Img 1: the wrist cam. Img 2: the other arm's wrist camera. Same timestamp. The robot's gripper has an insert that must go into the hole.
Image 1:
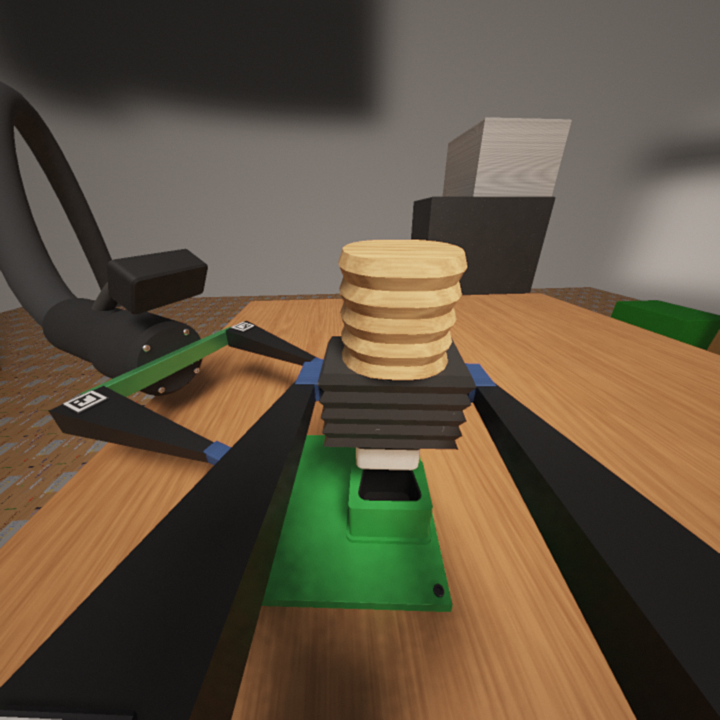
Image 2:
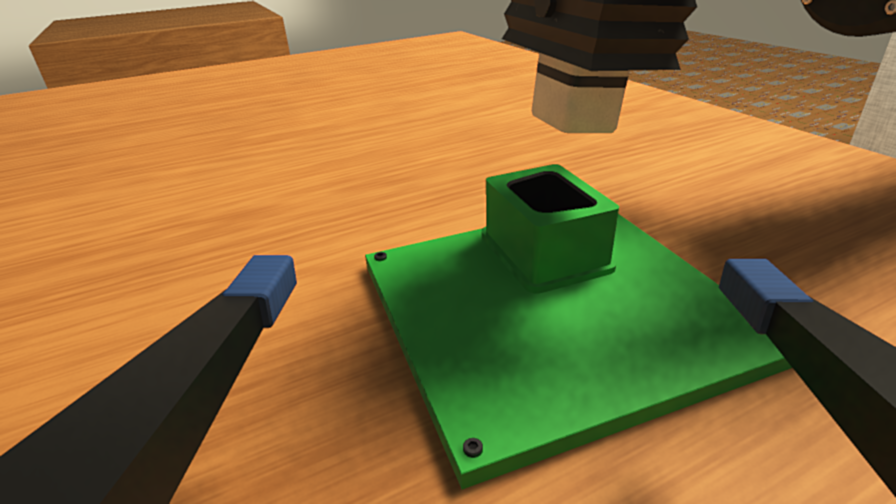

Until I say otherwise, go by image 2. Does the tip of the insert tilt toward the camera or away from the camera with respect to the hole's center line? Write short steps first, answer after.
Tip at (569,122)
30 mm back along its center line: (585,30)
If it were straight, that would be at (577,31)
The difference has a component of 1.1 px away from the camera
At about 0.57 px/mm, that's 1.1 / 0.57 = 1.9 mm
Its upper end leans asin(1.9 / 30) = 4° that way, so its tip points toward the camera
So: Toward
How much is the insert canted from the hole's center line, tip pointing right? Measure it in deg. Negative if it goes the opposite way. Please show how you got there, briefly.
Tip at (569,122)
30 mm back along its center line: (585,30)
If it were straight, that would be at (577,31)
The difference has a component of 8.3 px right
At about 3.18 px/mm, that's 8.3 / 3.18 = 2.6 mm
Its upper end leans asin(2.6 / 30) = 5° that way, so its tip points left
So: -5
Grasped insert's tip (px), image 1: (386,453)
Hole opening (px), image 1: (388,482)
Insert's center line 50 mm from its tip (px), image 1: (392,376)
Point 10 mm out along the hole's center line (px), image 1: (389,469)
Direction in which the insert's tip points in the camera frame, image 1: [0.00, 0.84, 0.54]
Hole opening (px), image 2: (548,191)
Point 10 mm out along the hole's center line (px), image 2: (549,167)
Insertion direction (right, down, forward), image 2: [0.04, 0.84, 0.54]
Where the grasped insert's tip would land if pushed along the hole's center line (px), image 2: (563,192)
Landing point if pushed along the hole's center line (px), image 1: (384,489)
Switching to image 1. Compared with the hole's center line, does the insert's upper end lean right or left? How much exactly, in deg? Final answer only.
Right, 1°
